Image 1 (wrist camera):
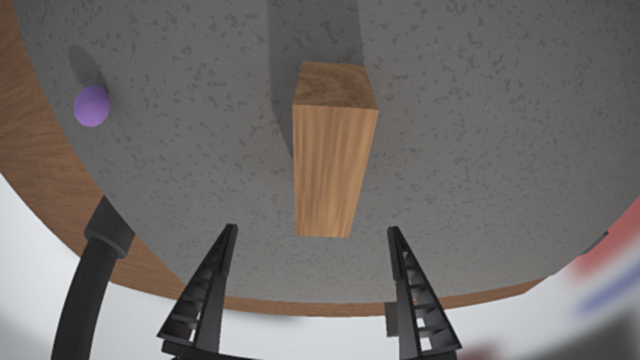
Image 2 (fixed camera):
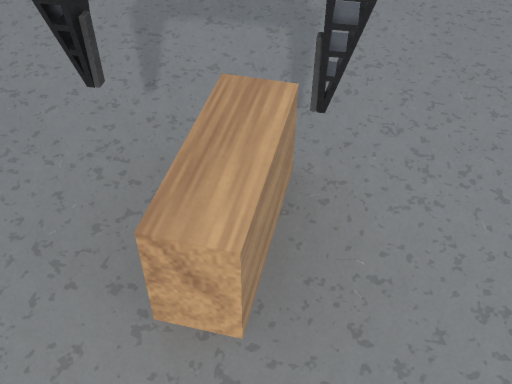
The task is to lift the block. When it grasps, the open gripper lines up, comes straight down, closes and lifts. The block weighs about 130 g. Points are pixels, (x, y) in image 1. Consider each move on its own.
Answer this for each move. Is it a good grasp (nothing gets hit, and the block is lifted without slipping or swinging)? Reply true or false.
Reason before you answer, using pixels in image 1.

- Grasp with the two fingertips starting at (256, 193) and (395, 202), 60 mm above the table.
Way in: clear.
Between the pads: nothing. They close 7 mm short of it.
Answer: false

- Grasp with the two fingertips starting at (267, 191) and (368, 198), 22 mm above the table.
Way in: clear.
The fingers overlap it by 32 mm from their tips.
Width at the pads: 37 mm
Once gripped, the pads press on it head-on.
Weight: about 130 g
Center of mass: (327, 157), 45 mm horizontally from the middle of where it's gripped
The pads can hold that.
Answer: true

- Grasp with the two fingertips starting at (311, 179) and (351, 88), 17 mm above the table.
Way in: a finger hits the block at (354, 121).
Answer: false
